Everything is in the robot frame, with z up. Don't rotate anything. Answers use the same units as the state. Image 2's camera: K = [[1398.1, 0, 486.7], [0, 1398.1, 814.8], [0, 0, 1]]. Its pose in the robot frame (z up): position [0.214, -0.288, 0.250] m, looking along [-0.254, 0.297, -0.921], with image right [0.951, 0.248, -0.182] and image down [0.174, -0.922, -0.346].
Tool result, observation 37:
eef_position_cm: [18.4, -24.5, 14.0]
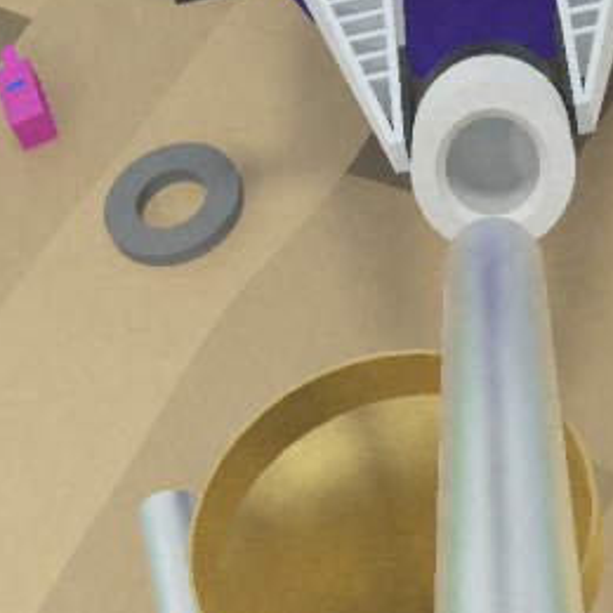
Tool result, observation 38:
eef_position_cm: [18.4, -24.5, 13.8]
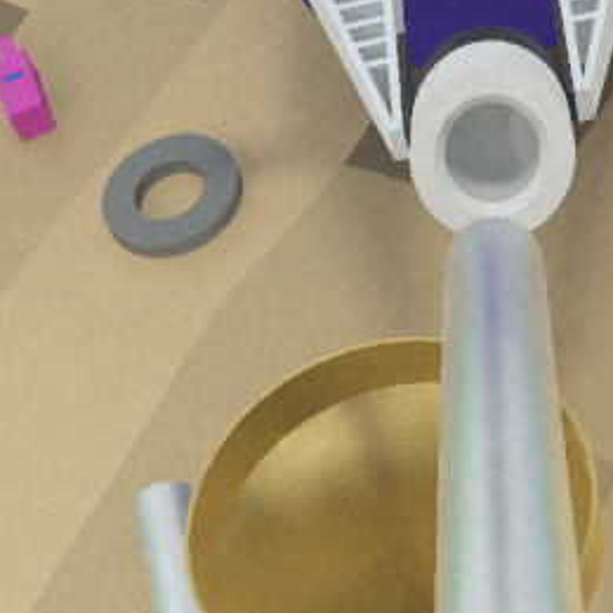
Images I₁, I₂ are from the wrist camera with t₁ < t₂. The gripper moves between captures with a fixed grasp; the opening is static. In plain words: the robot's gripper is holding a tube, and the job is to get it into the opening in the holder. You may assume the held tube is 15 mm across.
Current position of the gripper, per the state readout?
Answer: [18.4, -24.5, 13.8]
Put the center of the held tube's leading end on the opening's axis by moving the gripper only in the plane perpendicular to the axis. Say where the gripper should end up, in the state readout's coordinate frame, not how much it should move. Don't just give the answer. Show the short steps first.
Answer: Now at [18.4, -24.5, 13.8]
Move by [0.1, 0.4, 0.7]
x: 18.4 + 0.1 = 18.5
y: -24.5 + 0.4 = -24.1
z: 13.8 + 0.7 = 14.5
Answer: [18.5, -24.1, 14.5]
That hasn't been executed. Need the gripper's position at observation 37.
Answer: [18.4, -24.5, 14.0]
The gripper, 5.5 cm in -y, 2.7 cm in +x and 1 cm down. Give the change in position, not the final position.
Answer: [2.7, -5.5, -1.0]
